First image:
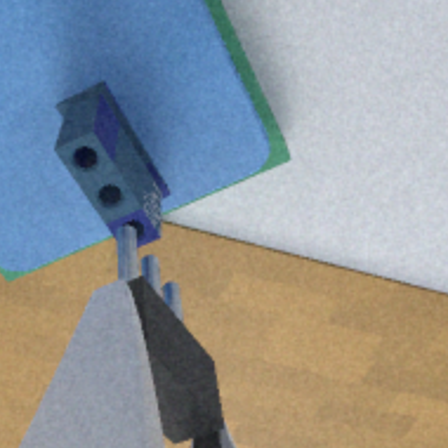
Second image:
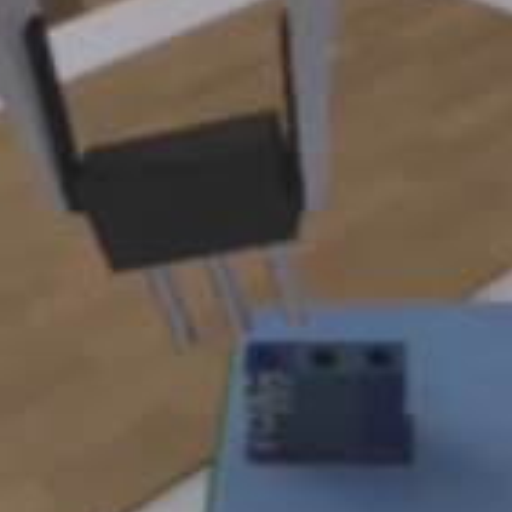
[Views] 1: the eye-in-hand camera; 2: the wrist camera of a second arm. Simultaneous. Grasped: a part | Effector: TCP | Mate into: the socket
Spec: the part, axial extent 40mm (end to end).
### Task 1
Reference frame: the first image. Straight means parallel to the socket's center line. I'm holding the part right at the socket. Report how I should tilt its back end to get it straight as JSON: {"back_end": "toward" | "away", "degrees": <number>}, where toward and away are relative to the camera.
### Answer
{"back_end": "toward", "degrees": 9}
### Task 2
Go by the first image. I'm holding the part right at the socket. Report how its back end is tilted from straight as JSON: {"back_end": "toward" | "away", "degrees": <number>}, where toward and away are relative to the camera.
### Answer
{"back_end": "away", "degrees": 9}
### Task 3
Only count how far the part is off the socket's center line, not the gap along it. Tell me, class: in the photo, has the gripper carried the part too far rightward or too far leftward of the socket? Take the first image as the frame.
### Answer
It has carried it too far rightward.
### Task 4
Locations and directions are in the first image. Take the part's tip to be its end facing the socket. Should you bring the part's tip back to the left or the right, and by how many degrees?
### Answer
The right, 6°
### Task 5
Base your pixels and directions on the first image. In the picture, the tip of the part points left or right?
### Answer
left
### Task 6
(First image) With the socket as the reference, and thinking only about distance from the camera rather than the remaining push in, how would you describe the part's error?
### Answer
Further from the camera than the target
